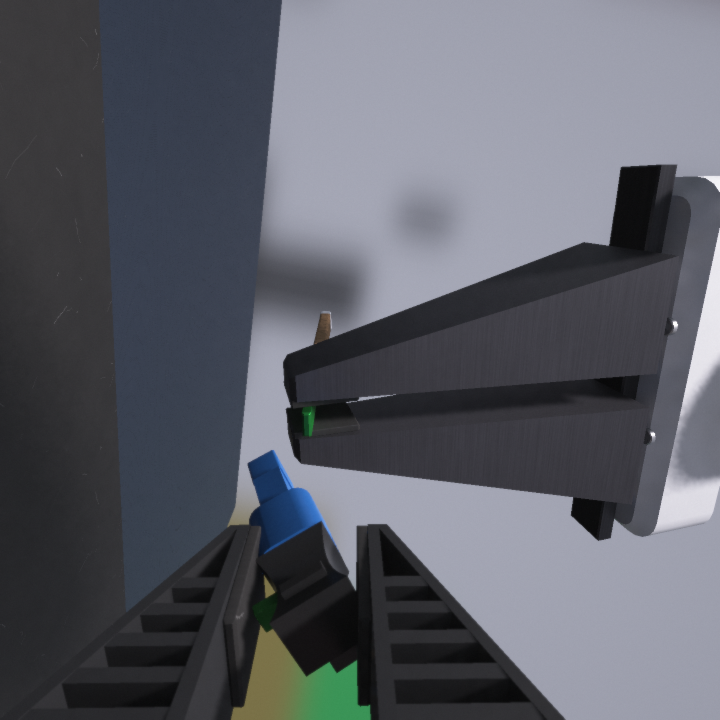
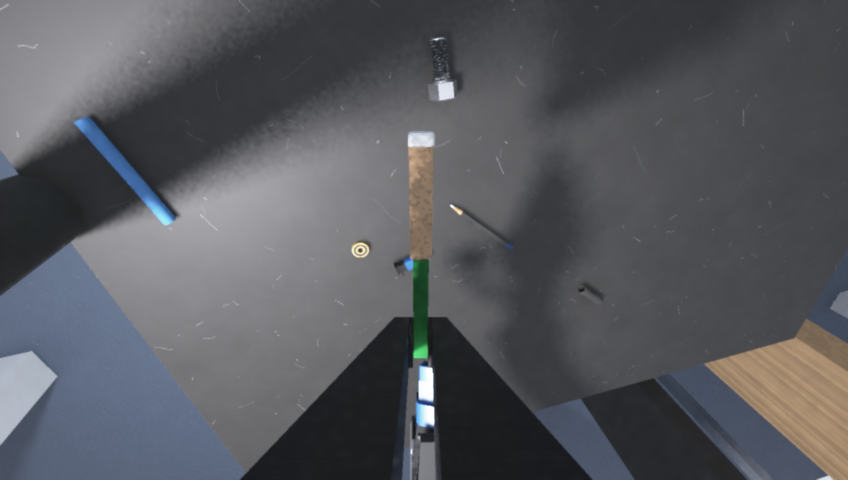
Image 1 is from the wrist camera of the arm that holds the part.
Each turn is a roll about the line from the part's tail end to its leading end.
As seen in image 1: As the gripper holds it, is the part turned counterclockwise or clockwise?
counterclockwise
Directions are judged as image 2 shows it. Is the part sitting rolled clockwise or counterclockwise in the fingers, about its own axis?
clockwise
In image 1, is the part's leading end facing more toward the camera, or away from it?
away
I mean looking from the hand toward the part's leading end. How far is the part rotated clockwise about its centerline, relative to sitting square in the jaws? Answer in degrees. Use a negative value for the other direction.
-22
